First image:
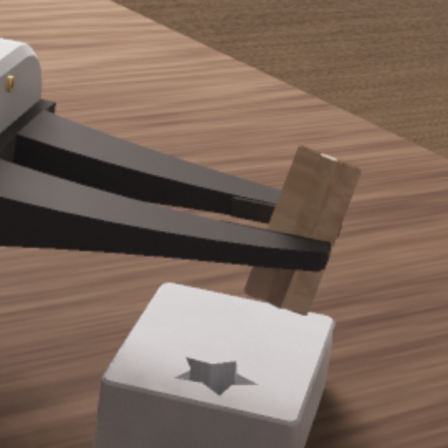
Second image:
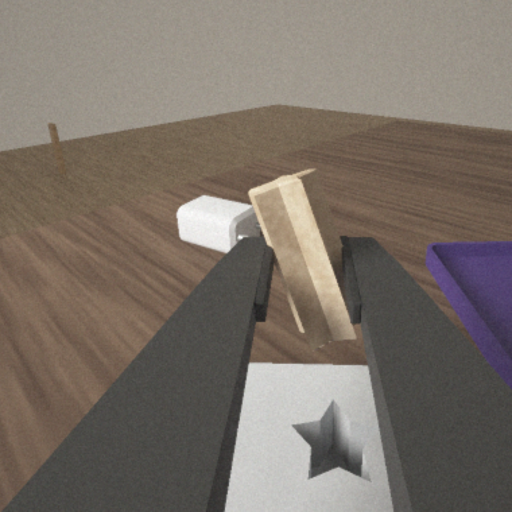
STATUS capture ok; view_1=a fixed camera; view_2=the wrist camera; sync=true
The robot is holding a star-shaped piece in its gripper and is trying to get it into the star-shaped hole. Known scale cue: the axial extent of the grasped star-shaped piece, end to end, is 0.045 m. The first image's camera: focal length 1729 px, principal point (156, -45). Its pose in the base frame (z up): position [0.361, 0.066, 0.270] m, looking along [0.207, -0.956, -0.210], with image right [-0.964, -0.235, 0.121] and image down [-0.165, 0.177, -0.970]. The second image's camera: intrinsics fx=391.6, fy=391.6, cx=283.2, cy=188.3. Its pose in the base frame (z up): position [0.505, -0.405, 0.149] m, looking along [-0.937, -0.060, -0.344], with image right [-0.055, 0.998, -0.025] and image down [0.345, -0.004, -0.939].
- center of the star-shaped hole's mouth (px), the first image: (214, 375)
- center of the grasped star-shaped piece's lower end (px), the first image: (272, 303)
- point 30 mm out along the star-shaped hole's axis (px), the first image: (228, 279)
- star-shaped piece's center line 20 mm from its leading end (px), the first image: (297, 237)
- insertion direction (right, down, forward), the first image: [-0.12, 0.97, 0.21]
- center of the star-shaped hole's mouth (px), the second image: (336, 440)
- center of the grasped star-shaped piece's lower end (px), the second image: (333, 330)
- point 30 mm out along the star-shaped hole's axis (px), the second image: (338, 352)
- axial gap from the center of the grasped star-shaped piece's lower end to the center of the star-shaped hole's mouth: 25.4 mm
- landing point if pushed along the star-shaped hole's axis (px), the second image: (332, 397)
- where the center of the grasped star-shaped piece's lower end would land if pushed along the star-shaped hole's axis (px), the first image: (260, 384)

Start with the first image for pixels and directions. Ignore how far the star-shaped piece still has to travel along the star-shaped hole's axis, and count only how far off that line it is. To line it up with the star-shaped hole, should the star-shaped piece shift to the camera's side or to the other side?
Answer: the other side

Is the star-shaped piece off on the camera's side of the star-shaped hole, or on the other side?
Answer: the camera's side

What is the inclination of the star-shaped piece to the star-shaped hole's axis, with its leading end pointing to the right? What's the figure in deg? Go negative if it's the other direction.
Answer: -13

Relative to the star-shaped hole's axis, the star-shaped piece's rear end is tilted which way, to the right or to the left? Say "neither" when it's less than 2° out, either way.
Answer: right

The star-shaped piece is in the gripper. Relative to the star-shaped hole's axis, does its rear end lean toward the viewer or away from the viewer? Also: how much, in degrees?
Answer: 18° away

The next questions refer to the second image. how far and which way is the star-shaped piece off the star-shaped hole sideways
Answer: 1.5 mm left

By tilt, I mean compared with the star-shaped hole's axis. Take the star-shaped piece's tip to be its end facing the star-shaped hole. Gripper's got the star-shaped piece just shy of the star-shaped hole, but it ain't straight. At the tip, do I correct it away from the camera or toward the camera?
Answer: Away

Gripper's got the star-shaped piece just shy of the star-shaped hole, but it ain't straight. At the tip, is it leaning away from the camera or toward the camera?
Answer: Toward

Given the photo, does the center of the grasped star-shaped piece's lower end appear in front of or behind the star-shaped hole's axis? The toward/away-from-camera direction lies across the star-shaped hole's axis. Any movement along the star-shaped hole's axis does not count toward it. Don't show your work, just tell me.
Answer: behind

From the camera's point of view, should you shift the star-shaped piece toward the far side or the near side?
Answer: The near side
